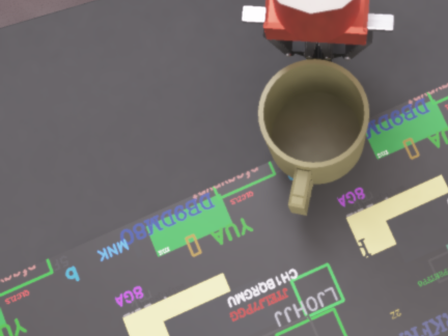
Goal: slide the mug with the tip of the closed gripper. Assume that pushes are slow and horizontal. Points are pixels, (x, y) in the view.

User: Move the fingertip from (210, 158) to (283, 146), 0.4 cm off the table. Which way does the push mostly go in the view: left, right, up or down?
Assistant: right

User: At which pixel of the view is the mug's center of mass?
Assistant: (313, 134)

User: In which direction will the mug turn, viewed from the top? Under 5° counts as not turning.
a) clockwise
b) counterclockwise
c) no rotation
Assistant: c
